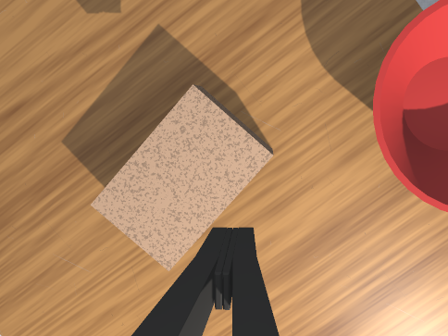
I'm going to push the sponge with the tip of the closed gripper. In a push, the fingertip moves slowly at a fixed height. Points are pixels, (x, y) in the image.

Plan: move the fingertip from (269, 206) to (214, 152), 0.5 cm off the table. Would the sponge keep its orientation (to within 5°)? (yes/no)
no
